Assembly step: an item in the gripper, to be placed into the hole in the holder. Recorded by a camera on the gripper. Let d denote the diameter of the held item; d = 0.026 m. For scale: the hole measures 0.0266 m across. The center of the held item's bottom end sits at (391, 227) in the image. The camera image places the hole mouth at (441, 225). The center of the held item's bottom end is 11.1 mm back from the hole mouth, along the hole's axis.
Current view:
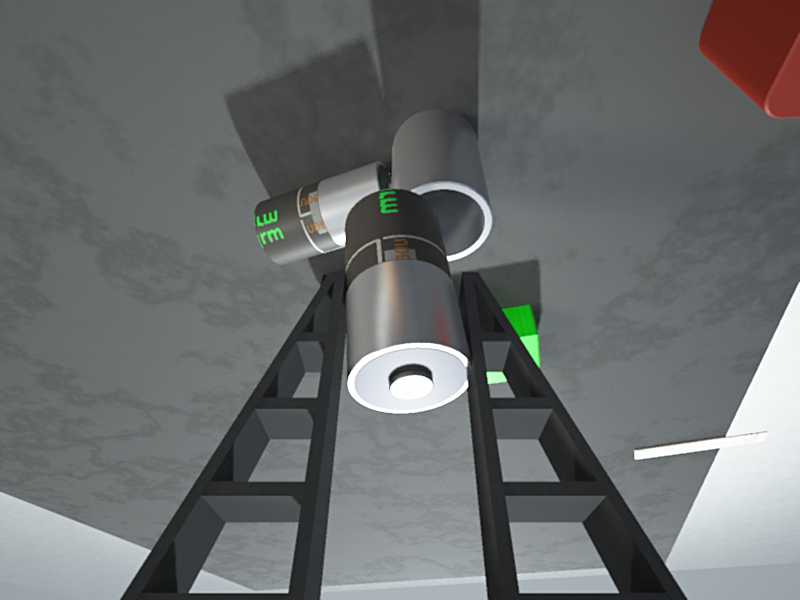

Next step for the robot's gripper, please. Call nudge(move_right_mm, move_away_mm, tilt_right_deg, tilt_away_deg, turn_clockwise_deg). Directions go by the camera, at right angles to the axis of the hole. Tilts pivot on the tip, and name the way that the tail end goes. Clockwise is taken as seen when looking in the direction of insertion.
nudge(14.4, 9.1, -5, 0, 0)
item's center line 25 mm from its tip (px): (400, 293)
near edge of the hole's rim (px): (441, 189)
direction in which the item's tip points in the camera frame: [-0.09, -0.73, 0.67]
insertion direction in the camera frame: [0.00, -0.74, 0.67]
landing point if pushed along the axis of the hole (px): (392, 203)
